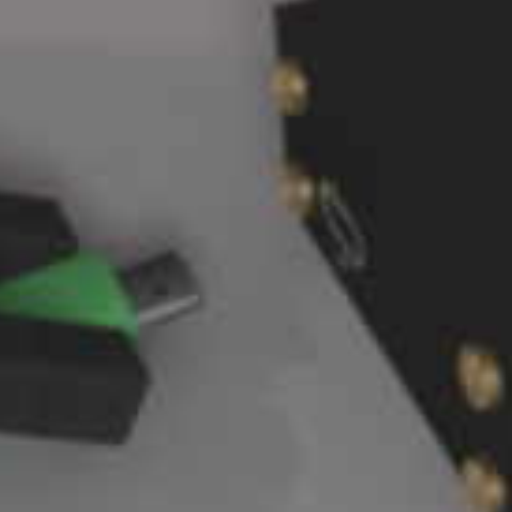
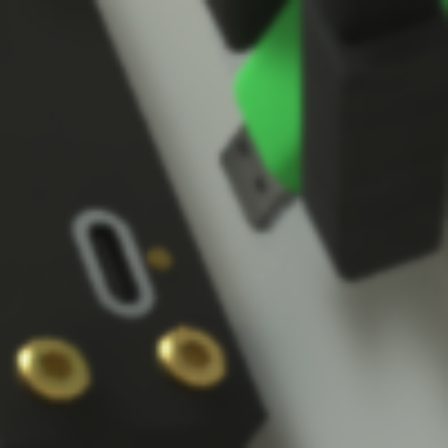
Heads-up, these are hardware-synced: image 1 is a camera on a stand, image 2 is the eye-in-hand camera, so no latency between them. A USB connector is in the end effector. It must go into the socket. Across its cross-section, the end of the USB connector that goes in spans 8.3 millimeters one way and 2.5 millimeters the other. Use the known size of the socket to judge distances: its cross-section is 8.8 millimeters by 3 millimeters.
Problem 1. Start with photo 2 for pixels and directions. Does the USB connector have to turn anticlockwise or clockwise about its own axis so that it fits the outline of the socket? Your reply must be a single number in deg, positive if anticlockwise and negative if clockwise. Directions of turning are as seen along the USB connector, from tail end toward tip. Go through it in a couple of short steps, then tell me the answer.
Across its tip, its midline runs from (225,153) to (263,235)
Matched to the socket, that would run from (226,153) to (262,235)
So it's rolled about 2° anticlockwise
Answer: -2

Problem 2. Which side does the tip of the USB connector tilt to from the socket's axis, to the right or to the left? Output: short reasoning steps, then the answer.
Tip at (244,193)
10 mm back along its center line: (307,111)
If it were straight, that would be at (296,110)
The difference has a component of 10.3 px to the right
At about 13.27 px/mm, that's 10.3 / 13.27 = 0.8 mm
Its tail end leans asin(0.8 / 10) = 5° that way, so its tip points to the left
Answer: left

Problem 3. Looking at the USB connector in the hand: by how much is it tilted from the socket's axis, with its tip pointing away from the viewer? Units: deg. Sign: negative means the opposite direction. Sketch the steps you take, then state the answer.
If it were straight, the USB connector would be seen about 48° from end-on
It's seen about 52° from end-on
Its tail end leans 52 - 48 = 4° away from the viewer, so its tip points toward the viewer
Answer: -4

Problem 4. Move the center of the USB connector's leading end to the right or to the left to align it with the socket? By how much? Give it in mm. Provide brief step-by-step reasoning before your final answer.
Tip at (244,193), socket at (113,262)
Gap along the axis ≈ 14.0 mm
Pushed straight in, it lands at (178,298)
Its miss has a component of 74.0 px to the right
Scale that way ≈ 12.03 px/mm
Offset = 74.0 / 12.03 = 6.2 mm
Answer: 6.2 mm left
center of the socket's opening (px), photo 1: (342,224)
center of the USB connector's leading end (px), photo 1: (190,278)
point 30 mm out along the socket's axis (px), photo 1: (34,310)
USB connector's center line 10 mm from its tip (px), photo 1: (91,314)
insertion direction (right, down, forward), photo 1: [0.94, -0.25, 0.22]
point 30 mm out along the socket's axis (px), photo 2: (256,15)
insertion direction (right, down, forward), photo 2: [-0.42, 0.63, 0.66]
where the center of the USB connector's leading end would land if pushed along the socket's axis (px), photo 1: (329,239)

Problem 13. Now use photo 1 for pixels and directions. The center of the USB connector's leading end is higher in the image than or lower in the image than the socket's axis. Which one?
lower

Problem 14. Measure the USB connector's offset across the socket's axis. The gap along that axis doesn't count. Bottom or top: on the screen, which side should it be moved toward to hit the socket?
top
